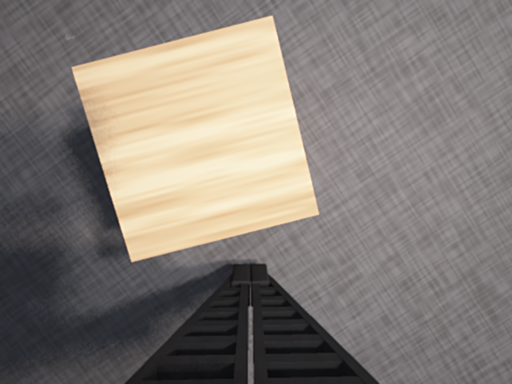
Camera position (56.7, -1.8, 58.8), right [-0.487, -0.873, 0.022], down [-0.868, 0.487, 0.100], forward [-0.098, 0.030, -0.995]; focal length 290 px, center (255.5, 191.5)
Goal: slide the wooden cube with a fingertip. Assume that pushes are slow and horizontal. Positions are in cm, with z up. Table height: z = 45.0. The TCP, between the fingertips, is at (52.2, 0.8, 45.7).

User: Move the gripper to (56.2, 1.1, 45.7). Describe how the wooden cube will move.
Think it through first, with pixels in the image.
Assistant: The push goes from (250, 274) to (200, 203).
In the image, it goes mostly up.
The center of mass is at (212, 148). Projected to the push's height, it's at (218, 150).
The push's line passes left of the center of mass.
Pushing up, left of the center of mass, turns it clockwise.
Answer: It slides, and turns clockwise by about 15° (seen from above).
